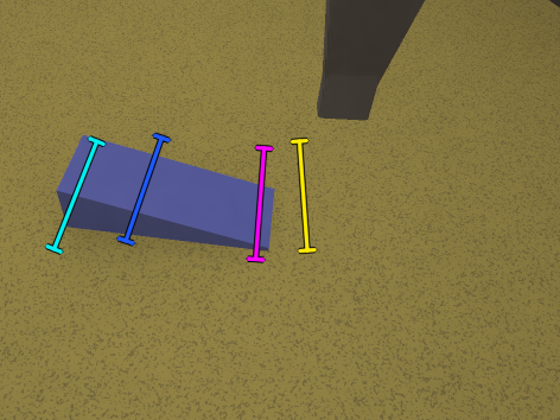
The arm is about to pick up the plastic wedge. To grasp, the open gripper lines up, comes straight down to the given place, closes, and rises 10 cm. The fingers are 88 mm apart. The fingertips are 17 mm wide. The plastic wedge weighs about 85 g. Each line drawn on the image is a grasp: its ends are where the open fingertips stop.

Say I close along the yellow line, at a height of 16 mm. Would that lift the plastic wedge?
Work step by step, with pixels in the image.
Open fingertips: [307, 250] and [299, 141]
Way in: clear.
Between the pads: nothing. They close 62 mm to the side of it.
Answer: No
